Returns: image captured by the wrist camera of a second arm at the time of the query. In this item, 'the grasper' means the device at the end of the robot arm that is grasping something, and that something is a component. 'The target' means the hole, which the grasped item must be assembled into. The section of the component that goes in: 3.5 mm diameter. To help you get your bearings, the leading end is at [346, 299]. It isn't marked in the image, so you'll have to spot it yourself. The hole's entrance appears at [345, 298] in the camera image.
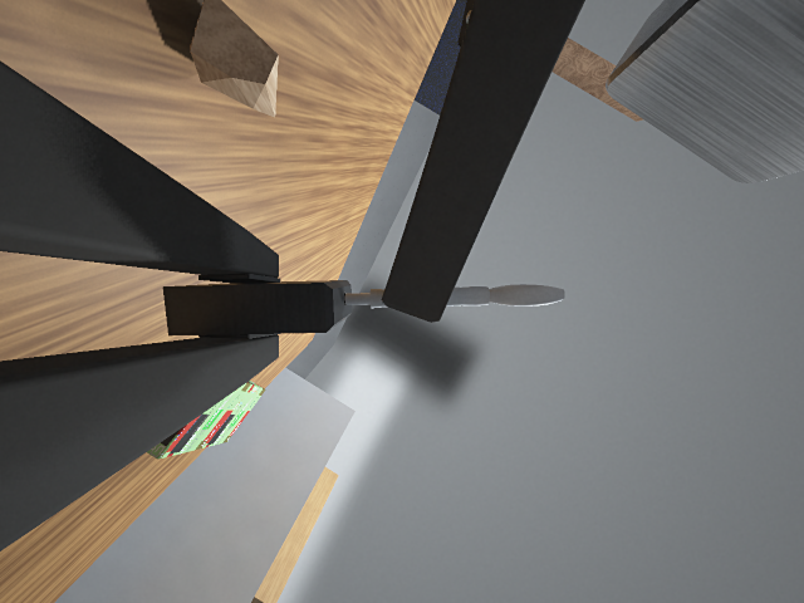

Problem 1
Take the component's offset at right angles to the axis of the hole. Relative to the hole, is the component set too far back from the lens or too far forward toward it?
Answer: Too far forward toward the lens, 2.9 mm.
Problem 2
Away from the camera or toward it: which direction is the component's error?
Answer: Toward the camera.
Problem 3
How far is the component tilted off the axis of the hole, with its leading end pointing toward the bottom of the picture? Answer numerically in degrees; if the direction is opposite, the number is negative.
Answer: 0.0
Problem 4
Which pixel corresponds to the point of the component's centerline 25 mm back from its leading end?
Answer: [428, 297]
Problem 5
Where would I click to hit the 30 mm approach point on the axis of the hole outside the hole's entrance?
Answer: [441, 296]
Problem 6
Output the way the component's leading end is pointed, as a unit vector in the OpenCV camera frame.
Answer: [-1.00, 0.02, 0.04]
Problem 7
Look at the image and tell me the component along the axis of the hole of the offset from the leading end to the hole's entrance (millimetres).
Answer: 0.8 mm
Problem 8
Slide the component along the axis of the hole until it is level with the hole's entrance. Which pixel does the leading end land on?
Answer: [343, 299]
